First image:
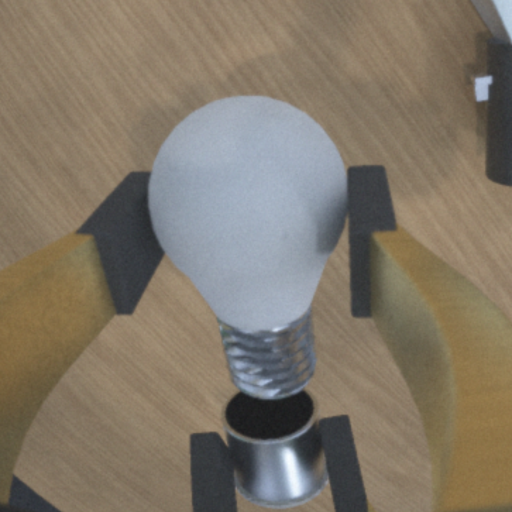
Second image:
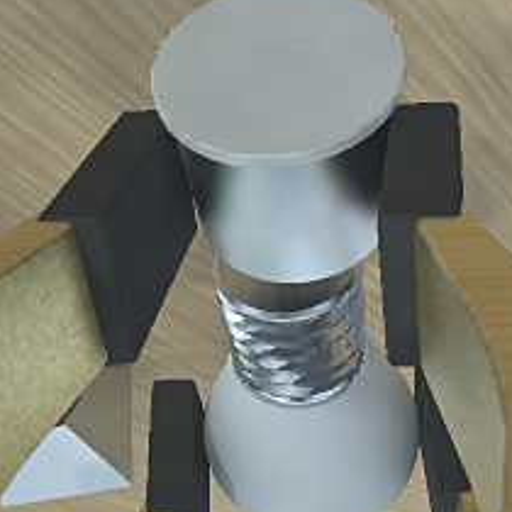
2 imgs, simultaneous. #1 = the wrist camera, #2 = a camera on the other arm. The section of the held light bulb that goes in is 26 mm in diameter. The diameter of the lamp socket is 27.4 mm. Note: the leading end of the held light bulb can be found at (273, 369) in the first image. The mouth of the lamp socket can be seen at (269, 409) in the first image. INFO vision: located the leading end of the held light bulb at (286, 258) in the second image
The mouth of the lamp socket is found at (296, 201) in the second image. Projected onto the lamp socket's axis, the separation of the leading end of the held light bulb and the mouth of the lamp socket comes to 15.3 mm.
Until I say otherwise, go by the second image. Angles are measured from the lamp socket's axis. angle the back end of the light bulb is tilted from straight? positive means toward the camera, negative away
+8°
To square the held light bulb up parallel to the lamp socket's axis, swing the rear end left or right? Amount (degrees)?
right, 2°
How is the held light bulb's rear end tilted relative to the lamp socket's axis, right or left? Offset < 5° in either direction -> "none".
none
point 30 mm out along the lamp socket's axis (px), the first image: (255, 327)
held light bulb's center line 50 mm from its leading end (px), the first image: (250, 216)
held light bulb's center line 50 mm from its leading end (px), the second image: (309, 418)
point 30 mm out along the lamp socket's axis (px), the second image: (312, 303)
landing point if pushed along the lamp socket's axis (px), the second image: (276, 201)
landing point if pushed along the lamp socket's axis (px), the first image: (279, 408)
